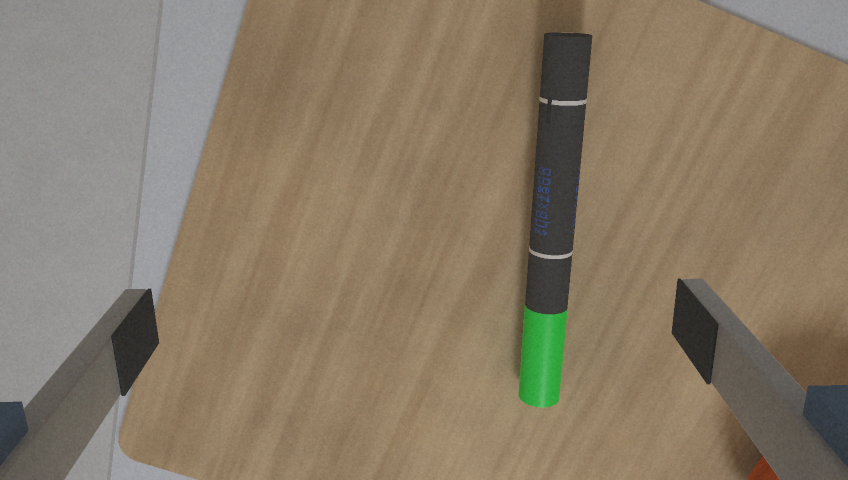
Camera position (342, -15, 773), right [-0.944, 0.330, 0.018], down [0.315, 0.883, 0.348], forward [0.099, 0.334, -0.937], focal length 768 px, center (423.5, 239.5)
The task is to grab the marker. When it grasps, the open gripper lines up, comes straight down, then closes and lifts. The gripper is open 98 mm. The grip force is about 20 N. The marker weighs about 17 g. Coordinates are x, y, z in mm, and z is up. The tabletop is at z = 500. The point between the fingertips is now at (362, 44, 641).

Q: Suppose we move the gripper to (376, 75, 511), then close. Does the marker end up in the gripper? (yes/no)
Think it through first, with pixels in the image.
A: Open fingertips: (270, 240) and (540, 236)
Their height above the table: 11 mm
Way in: a finger hits the marker at (554, 254).
Answer: no

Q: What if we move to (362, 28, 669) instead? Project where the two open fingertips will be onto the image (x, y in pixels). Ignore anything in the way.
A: (49, 306) and (710, 294)

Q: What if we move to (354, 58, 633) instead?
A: (235, 344) and (716, 335)
